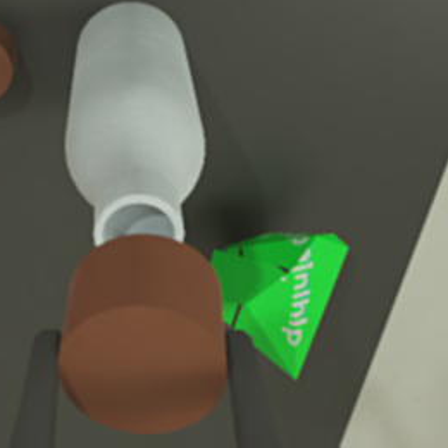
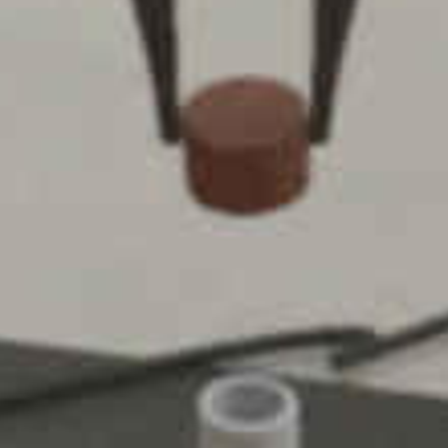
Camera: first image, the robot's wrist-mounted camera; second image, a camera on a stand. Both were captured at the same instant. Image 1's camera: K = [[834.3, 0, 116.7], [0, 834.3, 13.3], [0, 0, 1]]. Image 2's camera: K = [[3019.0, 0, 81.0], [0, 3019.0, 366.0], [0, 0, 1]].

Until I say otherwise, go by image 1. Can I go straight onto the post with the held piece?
No. Tilt the held piece's back end 4 degrees right and 5 degrees towards the camera, pivoting on its leading end. Shift the held piece 0.8 mm left and 17.2 mm away from the camera. Then push it straight on.
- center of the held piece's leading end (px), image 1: (145, 294)
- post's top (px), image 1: (138, 235)
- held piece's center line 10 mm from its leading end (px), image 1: (143, 335)
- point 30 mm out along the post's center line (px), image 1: (142, 316)
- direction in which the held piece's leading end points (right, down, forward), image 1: [0.06, -0.39, 0.92]
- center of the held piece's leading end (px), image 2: (248, 180)
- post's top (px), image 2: (247, 402)
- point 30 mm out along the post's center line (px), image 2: (247, 286)
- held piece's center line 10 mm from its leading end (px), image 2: (245, 142)
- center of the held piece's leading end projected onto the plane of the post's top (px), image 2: (248, 359)
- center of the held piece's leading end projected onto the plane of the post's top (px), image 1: (139, 170)

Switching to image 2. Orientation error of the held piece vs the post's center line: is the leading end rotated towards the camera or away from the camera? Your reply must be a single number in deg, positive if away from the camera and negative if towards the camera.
5

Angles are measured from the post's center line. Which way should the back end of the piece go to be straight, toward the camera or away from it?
Away from the camera, by 5°.
